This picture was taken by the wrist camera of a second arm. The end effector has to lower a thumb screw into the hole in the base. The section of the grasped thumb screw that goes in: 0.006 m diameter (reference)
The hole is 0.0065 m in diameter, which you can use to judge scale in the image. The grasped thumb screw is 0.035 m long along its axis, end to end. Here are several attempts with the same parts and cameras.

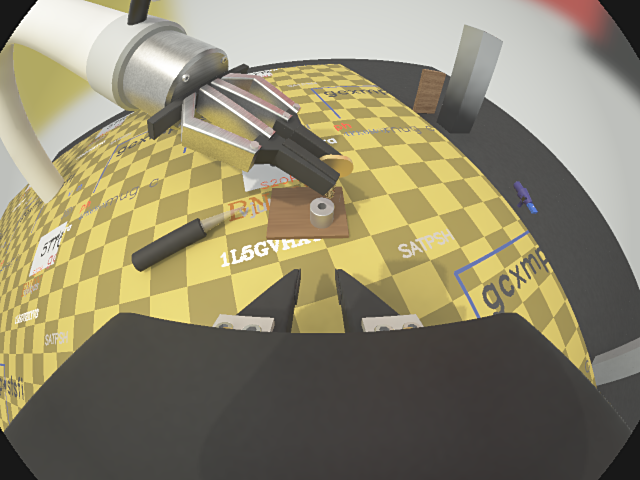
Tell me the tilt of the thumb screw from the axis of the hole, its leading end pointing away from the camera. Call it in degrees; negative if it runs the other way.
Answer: 4
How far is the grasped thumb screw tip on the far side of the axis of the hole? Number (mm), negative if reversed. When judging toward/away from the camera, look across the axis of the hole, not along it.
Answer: 2
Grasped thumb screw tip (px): (329, 195)
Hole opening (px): (322, 206)
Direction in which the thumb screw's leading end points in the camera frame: [-0.09, 0.48, 0.87]
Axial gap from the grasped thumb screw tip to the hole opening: 9 mm

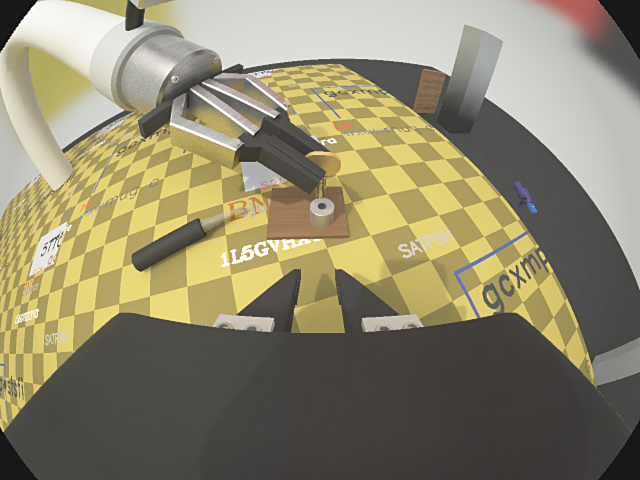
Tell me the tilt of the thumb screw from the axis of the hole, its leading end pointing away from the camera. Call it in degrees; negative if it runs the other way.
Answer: 1
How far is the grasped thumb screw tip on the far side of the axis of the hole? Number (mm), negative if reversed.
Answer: -3
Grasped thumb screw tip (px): (320, 196)
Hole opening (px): (322, 206)
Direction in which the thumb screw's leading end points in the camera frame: [-0.02, 0.54, 0.84]
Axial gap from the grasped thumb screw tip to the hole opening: 13 mm

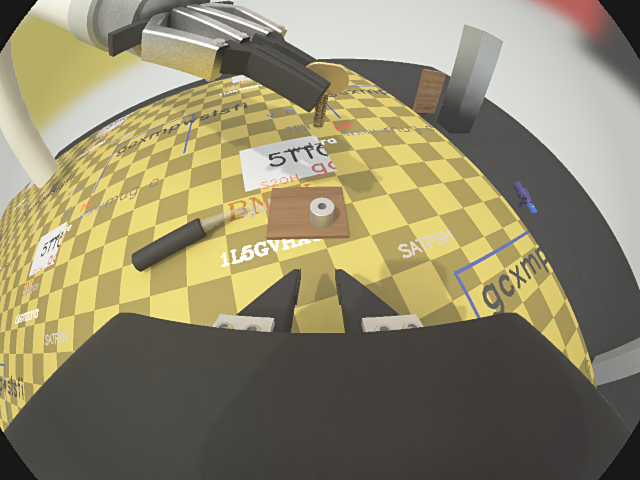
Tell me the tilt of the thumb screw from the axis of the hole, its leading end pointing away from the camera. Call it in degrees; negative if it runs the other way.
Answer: 2
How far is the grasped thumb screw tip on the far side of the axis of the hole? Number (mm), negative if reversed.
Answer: 1
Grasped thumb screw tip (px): (317, 125)
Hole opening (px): (322, 206)
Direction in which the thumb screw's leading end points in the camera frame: [-0.12, 0.52, 0.85]
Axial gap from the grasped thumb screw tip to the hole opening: 63 mm

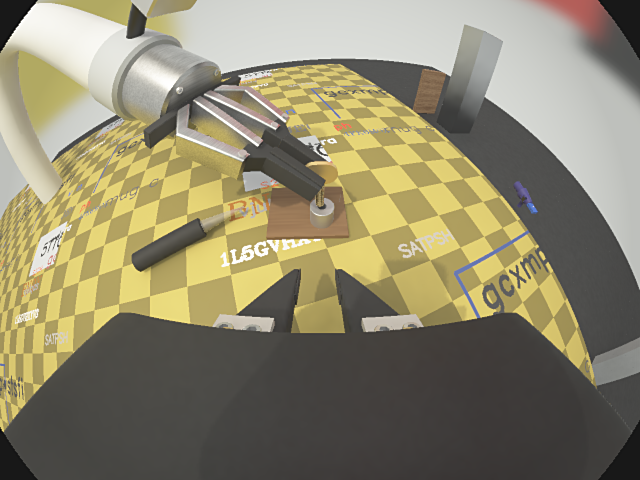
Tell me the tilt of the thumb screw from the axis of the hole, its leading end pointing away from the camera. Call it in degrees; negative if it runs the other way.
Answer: -2
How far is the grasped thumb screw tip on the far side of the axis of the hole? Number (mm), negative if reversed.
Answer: 0
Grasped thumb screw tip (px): (319, 203)
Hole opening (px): (322, 206)
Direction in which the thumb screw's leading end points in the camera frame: [0.00, 0.58, 0.81]
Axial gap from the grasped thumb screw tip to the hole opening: 2 mm
